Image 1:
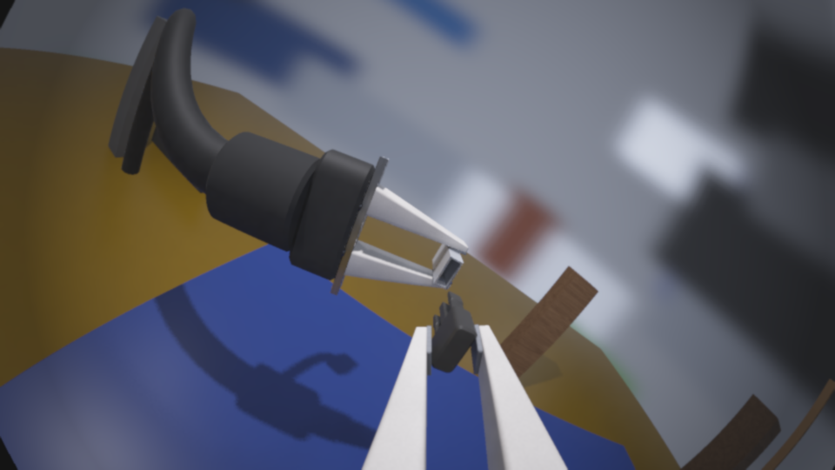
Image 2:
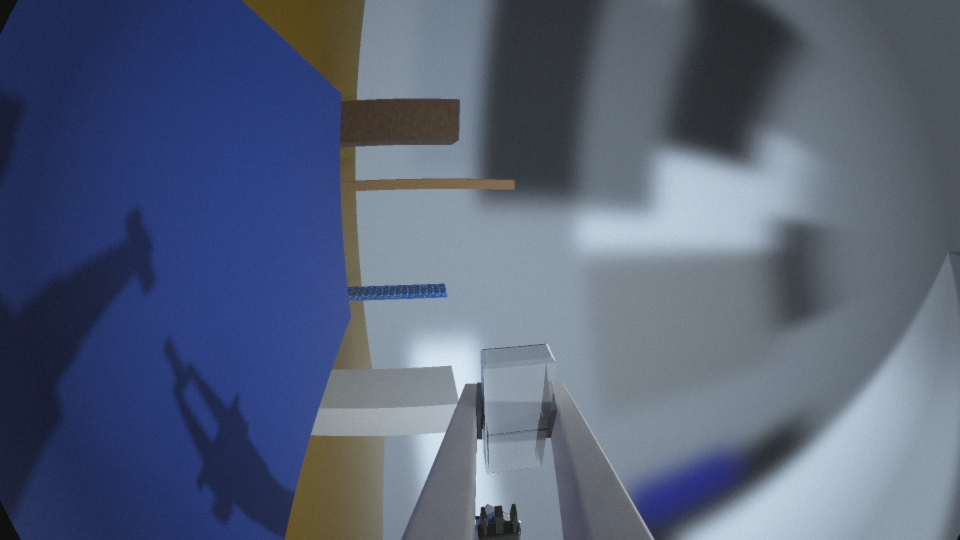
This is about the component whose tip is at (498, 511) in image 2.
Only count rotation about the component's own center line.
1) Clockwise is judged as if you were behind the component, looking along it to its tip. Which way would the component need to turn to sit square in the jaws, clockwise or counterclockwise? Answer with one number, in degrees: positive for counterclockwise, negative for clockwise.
29
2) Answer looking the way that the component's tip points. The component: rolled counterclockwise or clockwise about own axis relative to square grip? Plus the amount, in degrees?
Clockwise, 29°
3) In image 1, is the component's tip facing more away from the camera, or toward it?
Away
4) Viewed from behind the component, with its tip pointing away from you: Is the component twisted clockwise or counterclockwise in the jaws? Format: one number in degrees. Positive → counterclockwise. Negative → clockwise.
-29
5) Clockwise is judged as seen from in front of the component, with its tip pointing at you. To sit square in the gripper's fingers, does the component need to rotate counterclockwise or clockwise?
Clockwise
